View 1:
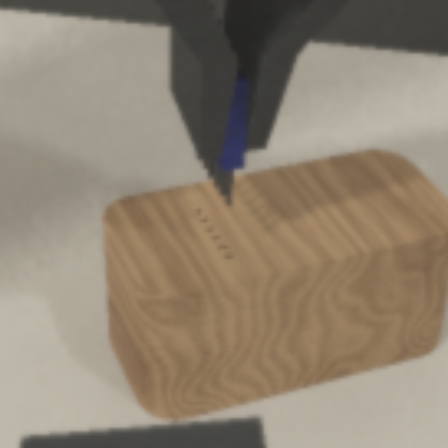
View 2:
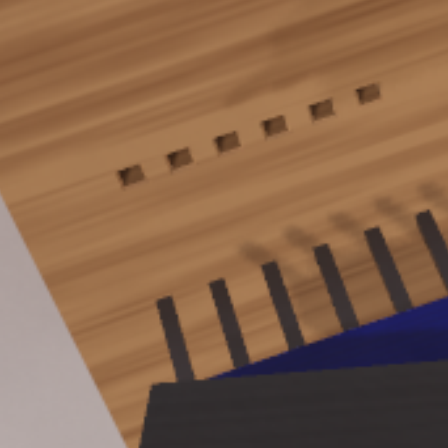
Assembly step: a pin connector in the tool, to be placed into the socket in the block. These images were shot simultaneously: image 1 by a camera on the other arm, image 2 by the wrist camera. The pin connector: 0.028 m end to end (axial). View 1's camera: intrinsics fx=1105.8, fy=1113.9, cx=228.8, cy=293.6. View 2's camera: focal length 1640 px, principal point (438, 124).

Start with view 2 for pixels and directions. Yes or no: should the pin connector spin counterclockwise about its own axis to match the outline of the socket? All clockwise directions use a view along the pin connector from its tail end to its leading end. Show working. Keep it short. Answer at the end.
Across its leading end, its midline runs from (157, 305) to (430, 214)
Matched to the socket, that would run from (158, 308) to (430, 211)
So it's rolled about 2° clockwise
=> yes

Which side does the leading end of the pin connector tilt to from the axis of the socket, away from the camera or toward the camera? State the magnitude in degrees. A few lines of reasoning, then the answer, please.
If it were straight, the pin connector would be seen about 47° from end-on
It's seen about 47° from end-on
Its tail end leans 47 - 47 = 0°
=> 0 degrees

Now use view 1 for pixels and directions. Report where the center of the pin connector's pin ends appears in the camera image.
(214, 181)

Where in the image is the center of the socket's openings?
(212, 232)

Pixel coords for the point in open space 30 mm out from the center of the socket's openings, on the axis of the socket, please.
(215, 103)

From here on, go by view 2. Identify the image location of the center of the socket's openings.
(252, 135)

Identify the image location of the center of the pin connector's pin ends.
(295, 259)

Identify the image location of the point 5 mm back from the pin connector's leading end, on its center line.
(315, 314)

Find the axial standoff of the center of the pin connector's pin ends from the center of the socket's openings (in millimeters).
12.6 mm

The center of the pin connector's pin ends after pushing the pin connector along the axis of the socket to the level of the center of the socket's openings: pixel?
(250, 136)

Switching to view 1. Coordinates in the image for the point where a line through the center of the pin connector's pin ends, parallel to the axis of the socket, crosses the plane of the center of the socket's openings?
(213, 233)
